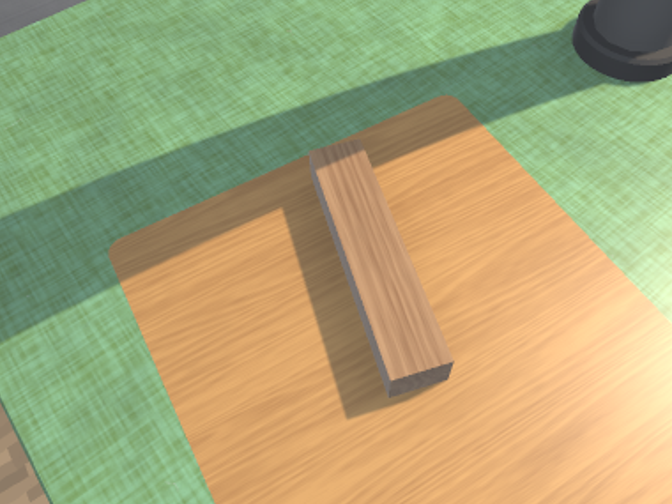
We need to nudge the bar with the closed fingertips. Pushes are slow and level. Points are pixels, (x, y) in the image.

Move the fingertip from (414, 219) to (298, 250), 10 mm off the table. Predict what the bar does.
It slides, and turns counterclockwise by about 45° (seen from above).
